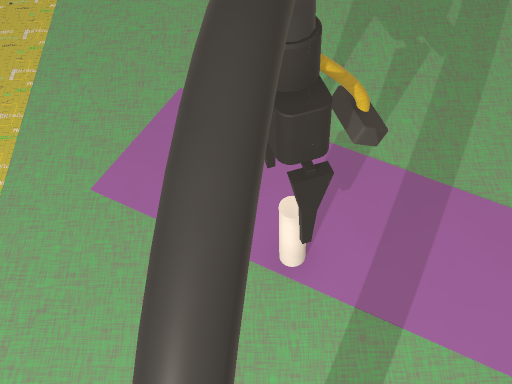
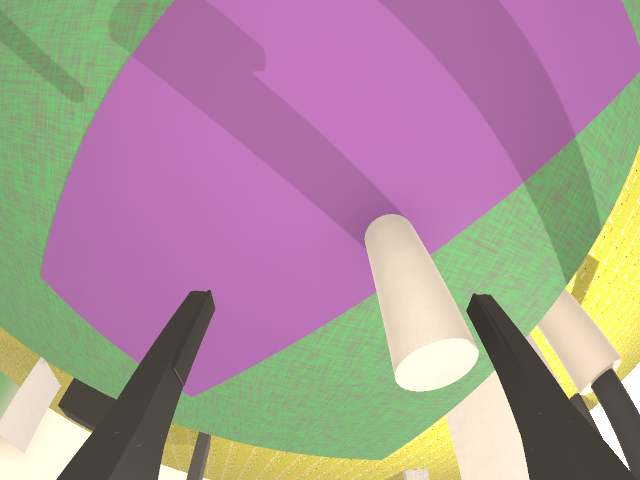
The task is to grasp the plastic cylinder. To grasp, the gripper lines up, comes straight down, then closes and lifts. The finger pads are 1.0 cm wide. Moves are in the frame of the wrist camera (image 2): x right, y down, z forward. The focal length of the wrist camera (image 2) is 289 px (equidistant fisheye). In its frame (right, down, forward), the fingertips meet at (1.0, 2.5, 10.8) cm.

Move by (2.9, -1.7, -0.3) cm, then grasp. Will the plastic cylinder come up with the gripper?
No

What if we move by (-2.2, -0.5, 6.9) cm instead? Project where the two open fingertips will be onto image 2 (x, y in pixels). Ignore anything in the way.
(219, 269) and (384, 273)
